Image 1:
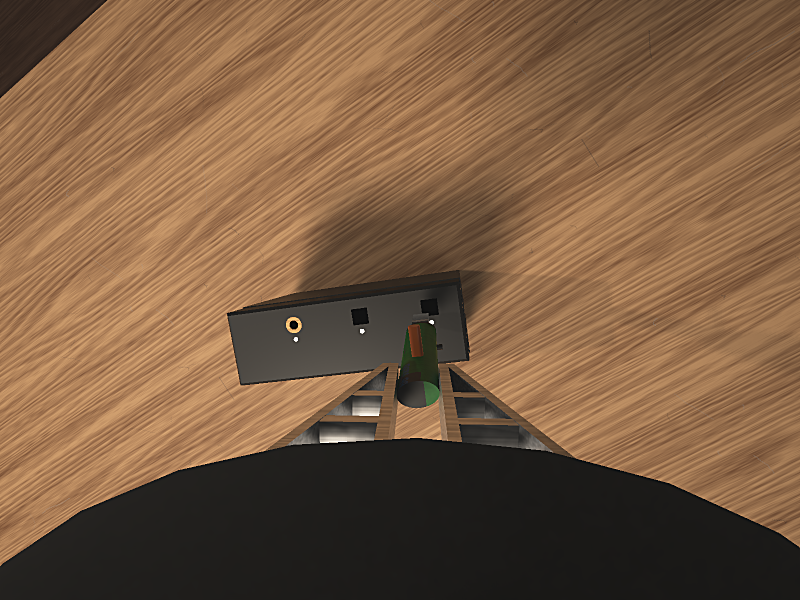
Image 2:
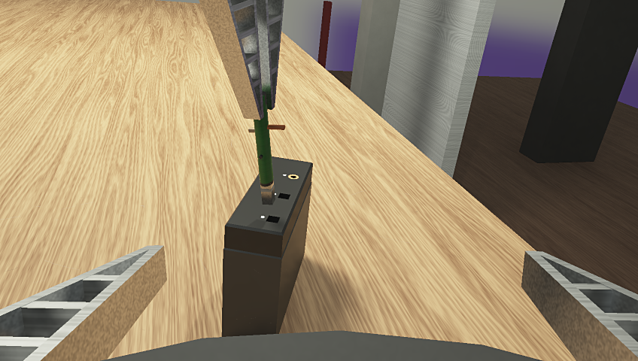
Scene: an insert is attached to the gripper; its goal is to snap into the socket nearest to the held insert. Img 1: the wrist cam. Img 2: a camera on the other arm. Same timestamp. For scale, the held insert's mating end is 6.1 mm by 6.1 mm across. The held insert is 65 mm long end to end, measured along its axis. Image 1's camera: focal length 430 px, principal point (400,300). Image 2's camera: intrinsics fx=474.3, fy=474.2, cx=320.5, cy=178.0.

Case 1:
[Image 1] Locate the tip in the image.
(421,321)

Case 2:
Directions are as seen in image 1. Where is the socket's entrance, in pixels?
(429,307)

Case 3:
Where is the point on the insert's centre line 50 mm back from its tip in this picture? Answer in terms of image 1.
(419,371)

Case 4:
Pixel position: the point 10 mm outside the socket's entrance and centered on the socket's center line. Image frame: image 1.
(427,310)

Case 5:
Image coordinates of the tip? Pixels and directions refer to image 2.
(268,202)

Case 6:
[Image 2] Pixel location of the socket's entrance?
(273,219)

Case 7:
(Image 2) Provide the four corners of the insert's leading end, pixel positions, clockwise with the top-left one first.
(265,199), (275,199), (272,205), (262,204)

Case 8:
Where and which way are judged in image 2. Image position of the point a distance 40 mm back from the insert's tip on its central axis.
(262,138)

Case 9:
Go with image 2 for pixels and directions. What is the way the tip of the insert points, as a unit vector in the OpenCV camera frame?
[0.03, 0.89, 0.46]

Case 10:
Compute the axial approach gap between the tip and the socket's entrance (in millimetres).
9.1 mm

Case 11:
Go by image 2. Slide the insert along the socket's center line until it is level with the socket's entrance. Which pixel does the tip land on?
(268,215)

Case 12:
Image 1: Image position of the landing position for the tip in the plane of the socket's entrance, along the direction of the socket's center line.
(423,317)

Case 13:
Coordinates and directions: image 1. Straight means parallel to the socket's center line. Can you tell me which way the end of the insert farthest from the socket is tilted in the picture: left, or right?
Right

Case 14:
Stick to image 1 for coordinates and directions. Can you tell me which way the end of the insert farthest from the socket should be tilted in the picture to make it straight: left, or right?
Left

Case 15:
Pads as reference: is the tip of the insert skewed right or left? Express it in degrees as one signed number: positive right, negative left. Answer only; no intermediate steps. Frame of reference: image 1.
+1

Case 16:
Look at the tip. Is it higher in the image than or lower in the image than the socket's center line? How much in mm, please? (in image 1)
lower, 4.2 mm

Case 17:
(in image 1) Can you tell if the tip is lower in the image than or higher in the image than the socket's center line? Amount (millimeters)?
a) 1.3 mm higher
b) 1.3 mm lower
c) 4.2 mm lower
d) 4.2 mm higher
c

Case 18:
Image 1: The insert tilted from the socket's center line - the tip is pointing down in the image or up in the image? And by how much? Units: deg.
up, 7°

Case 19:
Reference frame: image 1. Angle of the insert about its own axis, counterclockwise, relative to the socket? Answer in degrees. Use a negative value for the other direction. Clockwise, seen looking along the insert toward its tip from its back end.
-1

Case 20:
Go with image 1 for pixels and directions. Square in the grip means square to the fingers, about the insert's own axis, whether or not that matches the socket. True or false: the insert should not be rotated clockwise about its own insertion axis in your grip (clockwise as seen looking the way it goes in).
False

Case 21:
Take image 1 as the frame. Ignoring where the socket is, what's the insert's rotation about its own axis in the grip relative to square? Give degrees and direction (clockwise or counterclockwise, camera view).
8° counterclockwise

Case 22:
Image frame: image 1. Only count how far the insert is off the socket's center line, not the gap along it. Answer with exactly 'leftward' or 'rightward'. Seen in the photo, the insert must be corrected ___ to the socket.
rightward

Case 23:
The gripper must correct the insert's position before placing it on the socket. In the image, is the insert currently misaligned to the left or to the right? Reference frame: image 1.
To the left
